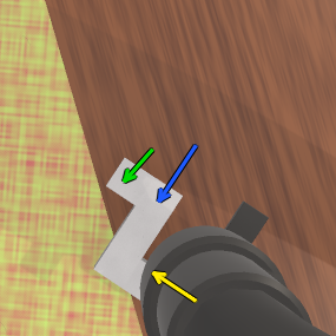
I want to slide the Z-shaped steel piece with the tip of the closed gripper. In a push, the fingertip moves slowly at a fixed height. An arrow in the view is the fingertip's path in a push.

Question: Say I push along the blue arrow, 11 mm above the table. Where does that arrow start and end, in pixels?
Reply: From (195, 146) to (159, 200)

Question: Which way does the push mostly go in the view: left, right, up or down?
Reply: down

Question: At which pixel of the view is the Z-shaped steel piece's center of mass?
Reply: (137, 231)

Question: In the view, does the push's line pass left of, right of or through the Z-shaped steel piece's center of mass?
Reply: Through it

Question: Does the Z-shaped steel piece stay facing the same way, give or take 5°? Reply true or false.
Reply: true
